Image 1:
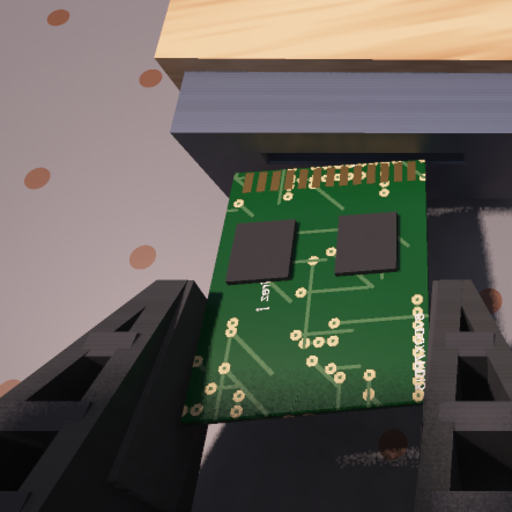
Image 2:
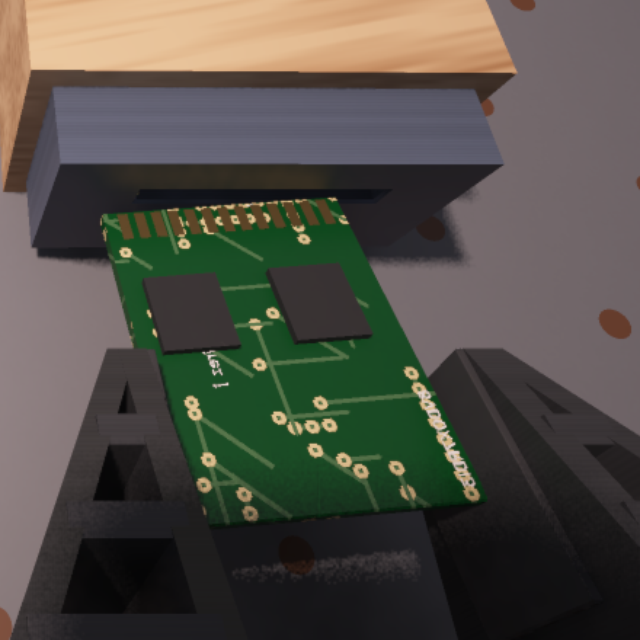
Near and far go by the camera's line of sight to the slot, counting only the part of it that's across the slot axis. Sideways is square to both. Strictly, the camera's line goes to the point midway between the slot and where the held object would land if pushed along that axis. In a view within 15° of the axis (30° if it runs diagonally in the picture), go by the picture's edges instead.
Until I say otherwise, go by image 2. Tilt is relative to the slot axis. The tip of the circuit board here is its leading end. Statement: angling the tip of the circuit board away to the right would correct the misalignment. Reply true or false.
true

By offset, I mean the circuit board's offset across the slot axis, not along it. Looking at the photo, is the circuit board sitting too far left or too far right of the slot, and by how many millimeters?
Too far left, 5.1 mm

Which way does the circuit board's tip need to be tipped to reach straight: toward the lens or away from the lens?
Toward the lens, by 8°.

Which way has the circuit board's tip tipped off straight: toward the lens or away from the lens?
Away from the lens, by 8°.

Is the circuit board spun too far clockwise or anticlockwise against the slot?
anticlockwise
